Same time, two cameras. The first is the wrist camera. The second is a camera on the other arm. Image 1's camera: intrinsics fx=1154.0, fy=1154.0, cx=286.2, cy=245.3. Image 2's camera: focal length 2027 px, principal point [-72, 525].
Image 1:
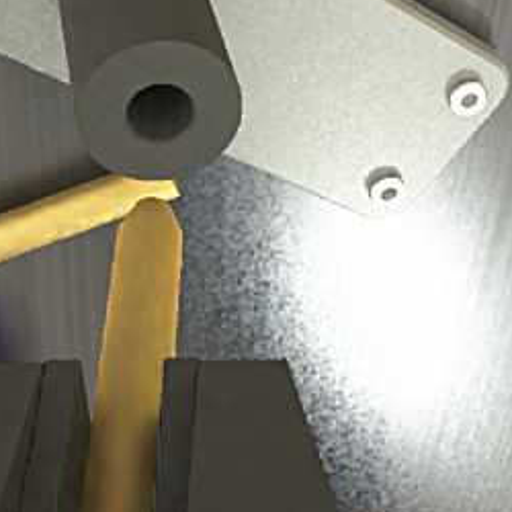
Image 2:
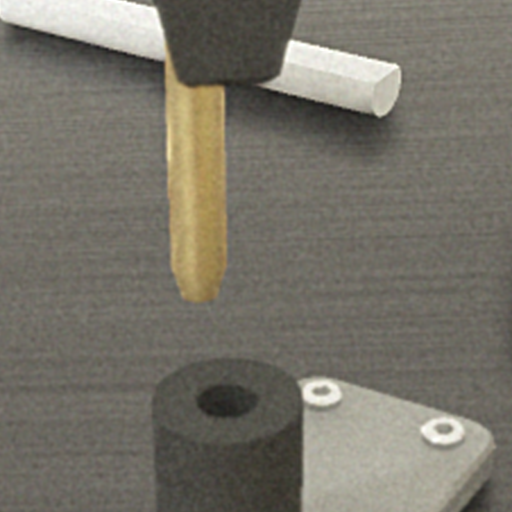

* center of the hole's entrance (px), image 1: [160, 114]
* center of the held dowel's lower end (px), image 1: [152, 211]
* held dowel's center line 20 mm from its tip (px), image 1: [134, 386]
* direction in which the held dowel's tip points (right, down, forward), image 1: [-0.03, -0.65, 0.76]
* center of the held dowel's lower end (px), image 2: [199, 296]
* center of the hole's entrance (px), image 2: [227, 399]
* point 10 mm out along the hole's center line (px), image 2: [225, 314]
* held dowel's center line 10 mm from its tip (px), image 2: [197, 198]
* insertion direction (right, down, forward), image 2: [0.10, 0.79, 0.61]
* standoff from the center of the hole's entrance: 10.9 mm
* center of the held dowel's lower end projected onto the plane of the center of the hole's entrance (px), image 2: [202, 387]
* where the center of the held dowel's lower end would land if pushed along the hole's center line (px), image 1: [136, 138]
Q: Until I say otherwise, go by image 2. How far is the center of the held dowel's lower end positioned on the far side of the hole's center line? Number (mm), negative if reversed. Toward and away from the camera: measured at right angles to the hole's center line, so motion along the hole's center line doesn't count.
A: 2.2
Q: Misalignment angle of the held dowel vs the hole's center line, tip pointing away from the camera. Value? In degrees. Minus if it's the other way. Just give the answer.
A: -11
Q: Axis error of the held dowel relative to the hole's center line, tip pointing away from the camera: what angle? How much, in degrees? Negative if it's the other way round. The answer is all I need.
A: -11
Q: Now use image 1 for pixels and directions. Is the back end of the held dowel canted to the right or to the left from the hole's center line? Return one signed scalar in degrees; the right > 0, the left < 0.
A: -11
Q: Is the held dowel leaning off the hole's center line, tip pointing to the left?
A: no
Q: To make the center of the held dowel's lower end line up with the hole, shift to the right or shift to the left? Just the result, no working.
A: right
